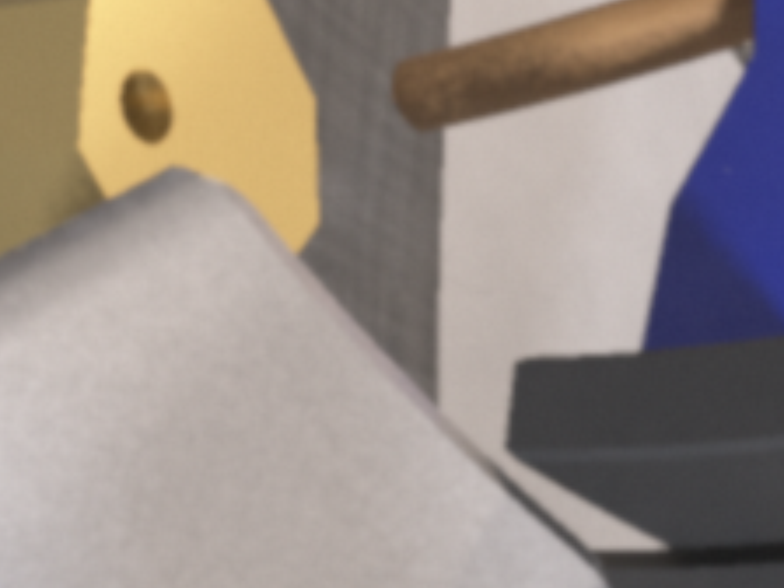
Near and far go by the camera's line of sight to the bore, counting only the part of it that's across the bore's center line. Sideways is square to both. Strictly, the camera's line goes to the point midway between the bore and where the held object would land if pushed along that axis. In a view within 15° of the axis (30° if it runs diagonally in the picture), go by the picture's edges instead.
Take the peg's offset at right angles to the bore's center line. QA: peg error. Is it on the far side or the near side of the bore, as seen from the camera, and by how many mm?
Near side, 2.4 mm
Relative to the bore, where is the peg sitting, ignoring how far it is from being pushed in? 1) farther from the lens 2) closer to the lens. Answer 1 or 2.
2
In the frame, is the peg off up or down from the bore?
down
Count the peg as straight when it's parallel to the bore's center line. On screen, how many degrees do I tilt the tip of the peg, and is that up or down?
4°, up
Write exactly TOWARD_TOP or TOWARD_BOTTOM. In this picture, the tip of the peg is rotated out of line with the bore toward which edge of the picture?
TOWARD_BOTTOM
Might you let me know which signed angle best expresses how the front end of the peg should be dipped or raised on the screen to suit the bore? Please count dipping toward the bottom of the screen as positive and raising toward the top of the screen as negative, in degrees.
-4°
